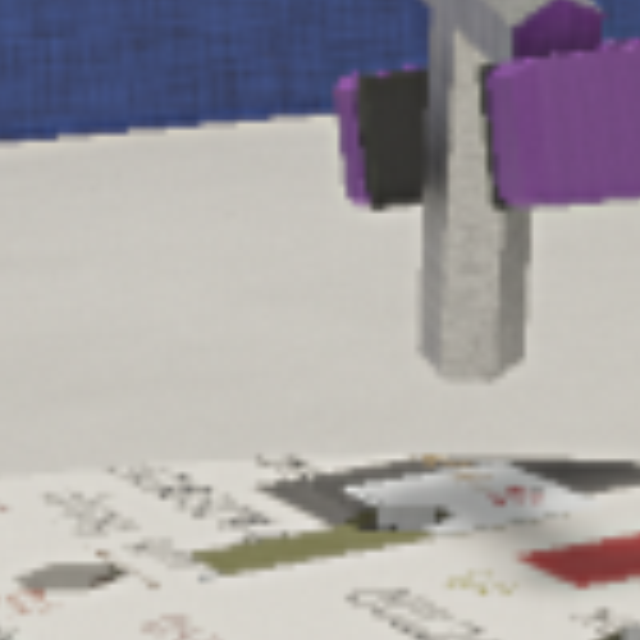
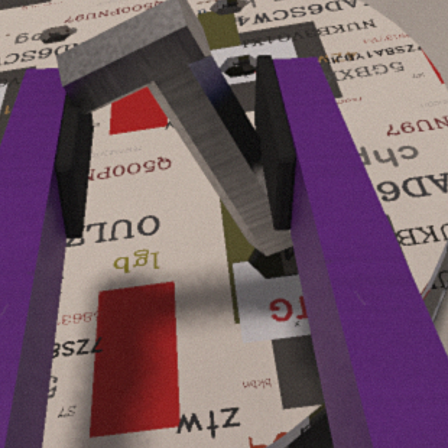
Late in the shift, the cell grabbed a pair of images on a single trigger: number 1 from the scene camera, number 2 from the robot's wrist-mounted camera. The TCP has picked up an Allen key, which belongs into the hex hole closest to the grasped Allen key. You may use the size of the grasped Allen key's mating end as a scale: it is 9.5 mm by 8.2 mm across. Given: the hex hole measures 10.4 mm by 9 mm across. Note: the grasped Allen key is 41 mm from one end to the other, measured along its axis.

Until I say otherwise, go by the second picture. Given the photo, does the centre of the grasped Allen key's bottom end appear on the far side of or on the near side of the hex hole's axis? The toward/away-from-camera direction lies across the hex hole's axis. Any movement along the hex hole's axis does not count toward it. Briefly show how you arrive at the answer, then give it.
The second picture: tip at (279,233), hex hole at (277,256)
The first picture: tip at (470,361), hex hole at (400,518)
Let g be the gap along the axis, d the offset away from the second picture's camera, and s the offset to the right in the second picture
s ≈ 0.7 mm
In the second picture it looks 3.4 mm out along the axis: 0.69 g + 0.72 d = 3.4
In the first picture it looks 13.5 mm out along the axis: 0.97 g - 0.09 d + 0.23 s = 13.5
Solving: g = 13.0 mm, d = -7.8 mm
So: Near side
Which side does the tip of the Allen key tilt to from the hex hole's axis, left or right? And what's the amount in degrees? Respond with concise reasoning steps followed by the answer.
Tip at (279,233)
30 mm back along its center line: (185,80)
If it were straight, that would be at (259,63)
The difference has a component of 76.1 px left
At about 7.81 px/mm, that's 76.1 / 7.81 = 9.7 mm
Its upper end leans asin(9.7 / 30) = 19° that way, so its tip points right
So: Right, 19°
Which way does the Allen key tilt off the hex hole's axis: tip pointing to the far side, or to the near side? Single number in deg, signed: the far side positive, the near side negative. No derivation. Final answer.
-1
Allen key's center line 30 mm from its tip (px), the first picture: (485,53)
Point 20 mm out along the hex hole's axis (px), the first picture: (385,297)
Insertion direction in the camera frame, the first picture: [0.05, 0.97, 0.24]
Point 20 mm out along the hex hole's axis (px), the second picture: (266,165)
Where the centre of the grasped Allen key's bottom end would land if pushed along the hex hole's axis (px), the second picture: (286,292)
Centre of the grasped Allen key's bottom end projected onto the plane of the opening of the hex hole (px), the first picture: (479,503)
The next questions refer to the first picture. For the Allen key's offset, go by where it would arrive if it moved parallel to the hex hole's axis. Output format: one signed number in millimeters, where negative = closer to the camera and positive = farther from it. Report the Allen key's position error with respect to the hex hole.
3.4
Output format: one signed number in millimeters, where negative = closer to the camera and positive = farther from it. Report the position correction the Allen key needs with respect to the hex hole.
-3.4
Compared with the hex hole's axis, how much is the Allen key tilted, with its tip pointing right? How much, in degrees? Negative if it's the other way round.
-5
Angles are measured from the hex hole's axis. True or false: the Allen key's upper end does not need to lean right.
true
